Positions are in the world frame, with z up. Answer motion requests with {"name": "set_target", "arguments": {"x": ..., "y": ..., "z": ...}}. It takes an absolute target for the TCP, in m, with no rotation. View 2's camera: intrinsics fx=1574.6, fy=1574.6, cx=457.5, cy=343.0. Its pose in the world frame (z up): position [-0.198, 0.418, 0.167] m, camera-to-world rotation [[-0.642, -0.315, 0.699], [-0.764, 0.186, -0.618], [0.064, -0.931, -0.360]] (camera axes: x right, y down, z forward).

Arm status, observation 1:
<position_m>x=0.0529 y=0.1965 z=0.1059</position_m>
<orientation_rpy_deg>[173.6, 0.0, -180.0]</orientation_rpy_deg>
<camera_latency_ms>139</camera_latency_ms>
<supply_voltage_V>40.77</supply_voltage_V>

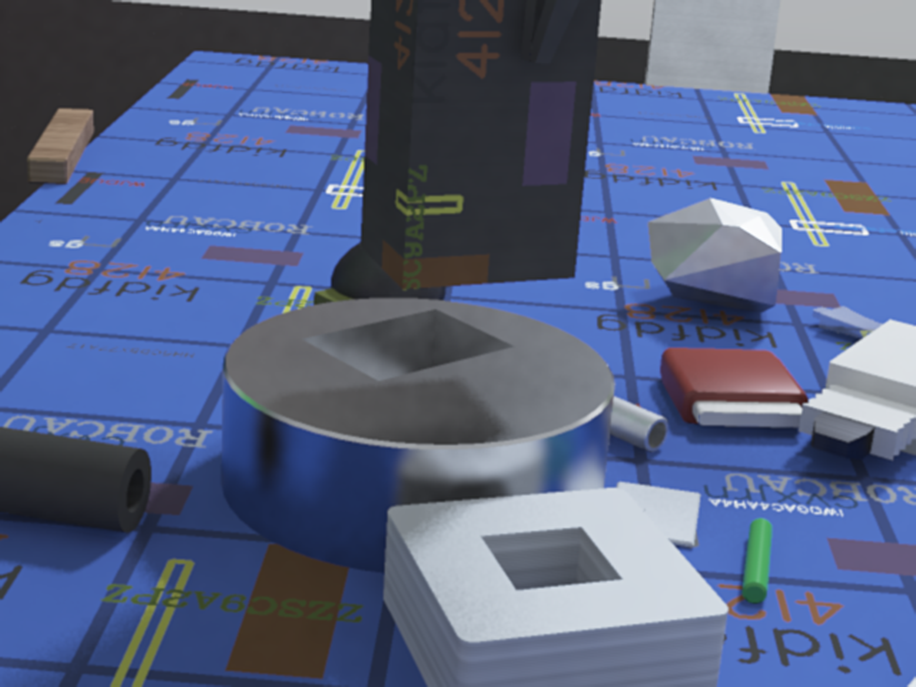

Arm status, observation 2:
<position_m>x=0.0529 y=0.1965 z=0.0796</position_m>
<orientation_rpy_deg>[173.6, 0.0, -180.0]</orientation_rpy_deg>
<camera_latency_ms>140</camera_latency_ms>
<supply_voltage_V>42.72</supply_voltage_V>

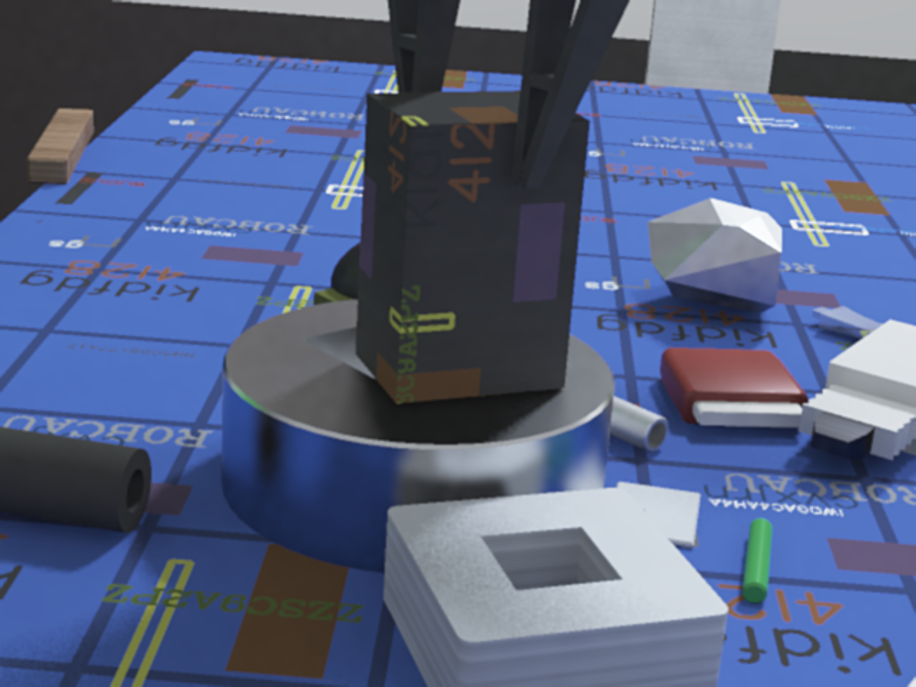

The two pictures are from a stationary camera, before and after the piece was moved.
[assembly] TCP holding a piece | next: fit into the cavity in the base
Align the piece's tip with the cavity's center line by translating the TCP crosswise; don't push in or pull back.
{"name": "set_target", "arguments": {"x": 0.0738, "y": 0.1944, "z": 0.0796}}
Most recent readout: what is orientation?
[173.6, 0.0, -180.0]
